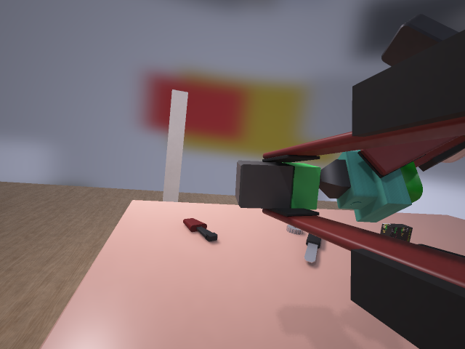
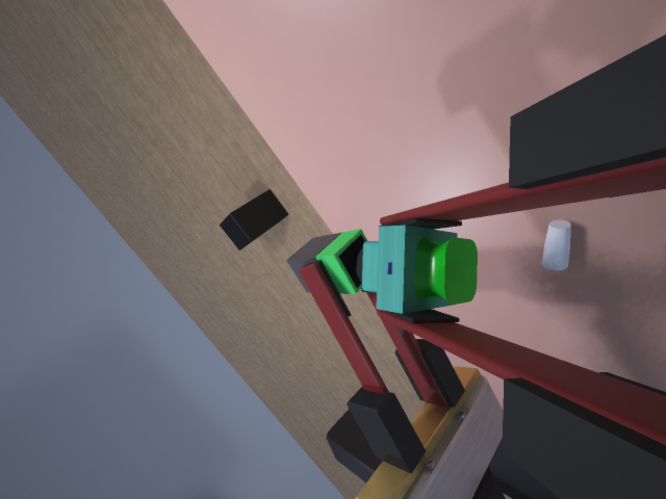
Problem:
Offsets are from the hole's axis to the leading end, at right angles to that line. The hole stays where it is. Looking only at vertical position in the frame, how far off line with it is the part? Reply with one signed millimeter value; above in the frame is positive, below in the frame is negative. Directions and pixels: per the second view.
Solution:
-2 mm

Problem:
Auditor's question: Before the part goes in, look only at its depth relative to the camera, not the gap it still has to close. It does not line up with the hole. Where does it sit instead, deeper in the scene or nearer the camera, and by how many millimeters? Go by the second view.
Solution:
Nearer the camera, 3 mm

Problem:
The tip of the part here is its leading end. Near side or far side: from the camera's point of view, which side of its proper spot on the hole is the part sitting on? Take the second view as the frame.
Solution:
Near side

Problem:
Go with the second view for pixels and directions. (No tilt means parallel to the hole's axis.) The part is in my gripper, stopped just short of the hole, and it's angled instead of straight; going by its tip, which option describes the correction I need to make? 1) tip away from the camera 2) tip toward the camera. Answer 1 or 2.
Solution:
1

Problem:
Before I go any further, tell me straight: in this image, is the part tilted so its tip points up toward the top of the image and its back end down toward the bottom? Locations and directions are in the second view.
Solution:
Yes
